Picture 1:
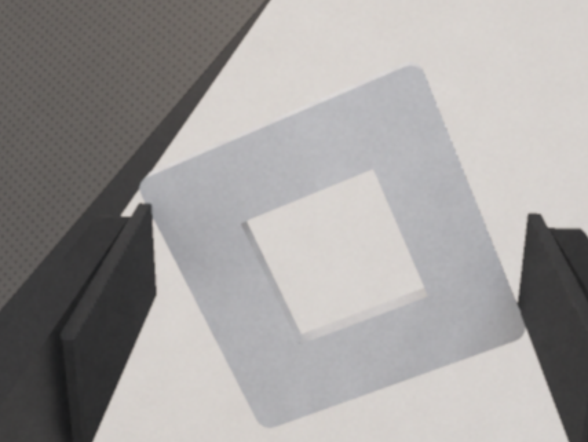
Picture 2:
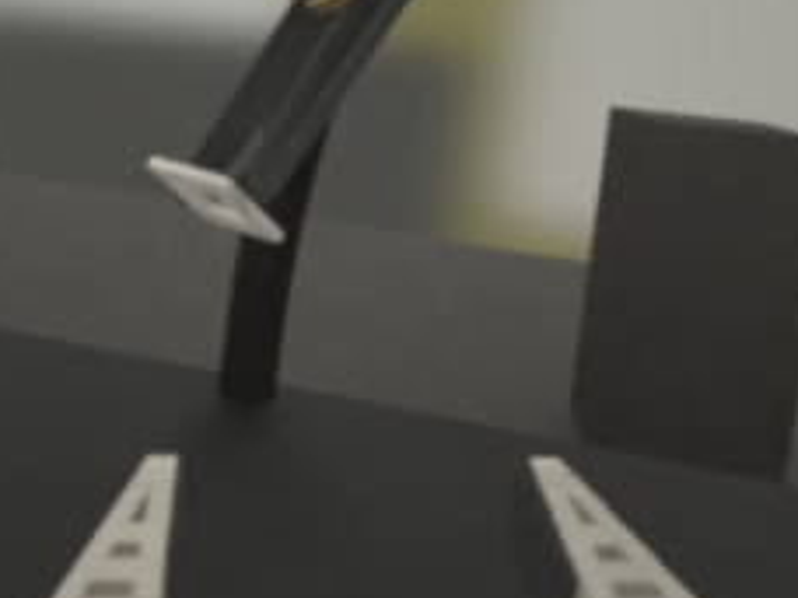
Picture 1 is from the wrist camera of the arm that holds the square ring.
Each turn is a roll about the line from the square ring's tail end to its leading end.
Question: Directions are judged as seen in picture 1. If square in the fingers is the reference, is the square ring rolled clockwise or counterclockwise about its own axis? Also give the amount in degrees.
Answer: Counterclockwise, 25°
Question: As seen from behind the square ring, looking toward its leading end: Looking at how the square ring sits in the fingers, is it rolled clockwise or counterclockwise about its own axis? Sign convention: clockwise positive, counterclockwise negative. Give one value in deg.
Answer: -25
